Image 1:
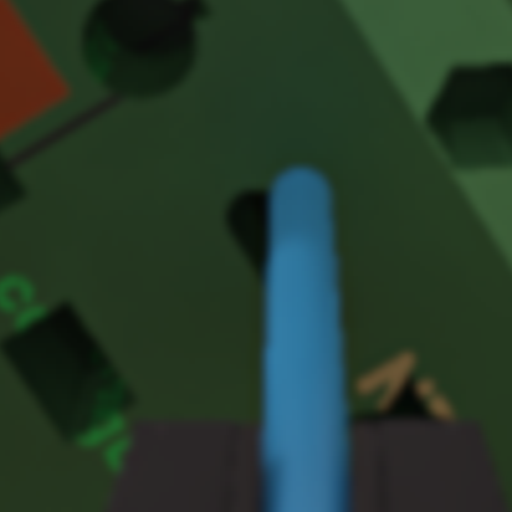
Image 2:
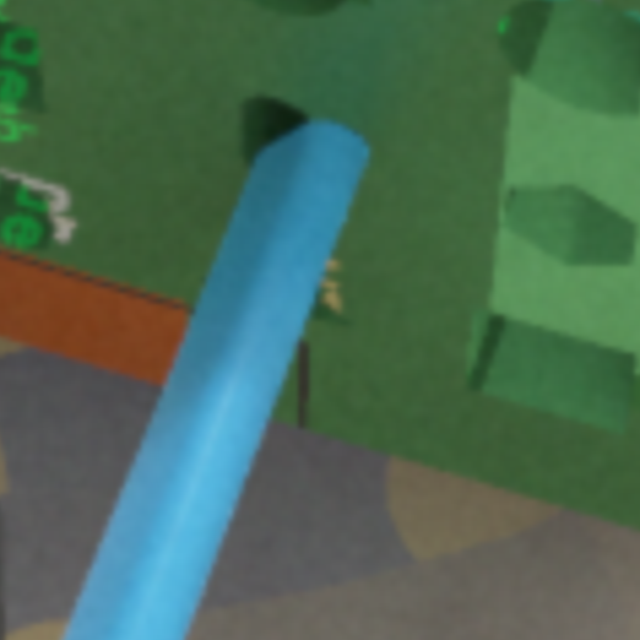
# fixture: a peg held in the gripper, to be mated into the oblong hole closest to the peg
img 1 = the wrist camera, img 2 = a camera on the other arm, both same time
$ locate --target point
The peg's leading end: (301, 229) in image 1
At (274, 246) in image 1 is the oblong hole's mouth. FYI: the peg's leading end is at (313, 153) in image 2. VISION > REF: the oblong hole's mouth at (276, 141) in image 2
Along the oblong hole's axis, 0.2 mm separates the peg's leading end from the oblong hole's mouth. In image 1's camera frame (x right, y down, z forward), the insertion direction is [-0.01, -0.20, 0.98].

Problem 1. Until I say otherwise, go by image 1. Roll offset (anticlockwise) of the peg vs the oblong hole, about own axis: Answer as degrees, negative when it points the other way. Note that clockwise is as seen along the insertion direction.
-32
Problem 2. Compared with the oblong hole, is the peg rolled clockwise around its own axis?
yes
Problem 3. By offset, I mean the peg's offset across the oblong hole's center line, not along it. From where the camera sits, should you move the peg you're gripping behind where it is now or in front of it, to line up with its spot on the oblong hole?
Behind
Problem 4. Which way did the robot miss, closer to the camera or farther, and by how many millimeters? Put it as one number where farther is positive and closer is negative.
-2.0 mm
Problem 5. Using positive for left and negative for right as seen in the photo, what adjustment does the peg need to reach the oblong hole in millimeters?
+3.0 mm
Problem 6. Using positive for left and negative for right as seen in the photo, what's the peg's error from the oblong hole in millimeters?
-3.0 mm
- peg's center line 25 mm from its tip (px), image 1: (302, 298)
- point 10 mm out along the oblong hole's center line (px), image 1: (273, 272)
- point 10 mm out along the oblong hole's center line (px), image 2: (241, 230)
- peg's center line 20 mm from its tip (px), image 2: (242, 334)
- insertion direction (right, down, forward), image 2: [0.31, -0.77, 0.56]
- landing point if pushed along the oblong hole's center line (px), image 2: (313, 151)
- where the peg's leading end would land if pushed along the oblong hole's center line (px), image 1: (301, 229)
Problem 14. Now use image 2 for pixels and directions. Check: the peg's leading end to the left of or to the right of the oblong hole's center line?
right
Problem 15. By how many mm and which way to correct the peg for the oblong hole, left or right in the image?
3.6 mm left
